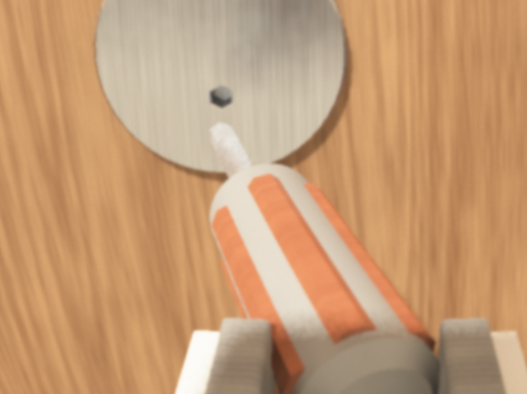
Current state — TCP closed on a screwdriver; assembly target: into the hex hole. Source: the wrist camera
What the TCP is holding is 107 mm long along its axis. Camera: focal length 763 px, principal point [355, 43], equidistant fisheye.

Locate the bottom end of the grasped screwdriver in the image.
[220, 133]

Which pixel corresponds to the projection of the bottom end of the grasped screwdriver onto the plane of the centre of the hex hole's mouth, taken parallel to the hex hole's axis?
[230, 98]

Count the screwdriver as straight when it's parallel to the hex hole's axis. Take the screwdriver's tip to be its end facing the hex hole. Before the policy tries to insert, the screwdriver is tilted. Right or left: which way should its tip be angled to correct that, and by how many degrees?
Right, 16.6 degrees

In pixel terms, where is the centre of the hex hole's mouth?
[221, 97]
